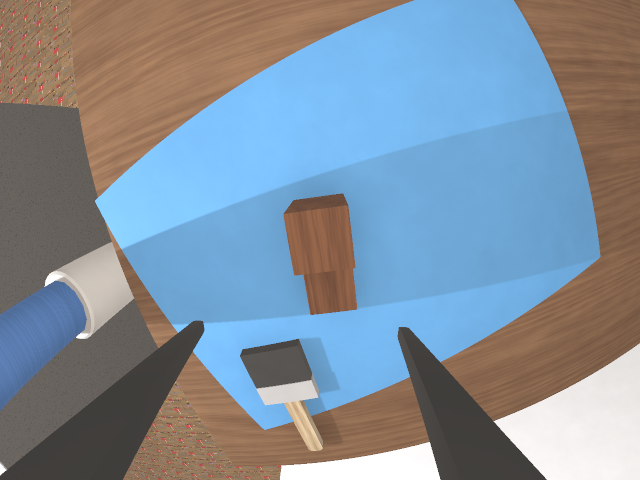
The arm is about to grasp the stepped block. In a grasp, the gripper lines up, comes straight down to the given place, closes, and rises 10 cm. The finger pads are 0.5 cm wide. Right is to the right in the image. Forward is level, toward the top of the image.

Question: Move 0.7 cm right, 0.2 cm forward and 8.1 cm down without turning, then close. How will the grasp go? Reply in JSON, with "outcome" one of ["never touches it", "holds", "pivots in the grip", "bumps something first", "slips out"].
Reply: {"outcome": "never touches it"}

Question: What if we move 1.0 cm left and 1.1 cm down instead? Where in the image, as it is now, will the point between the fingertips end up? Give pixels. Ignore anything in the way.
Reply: (278, 317)
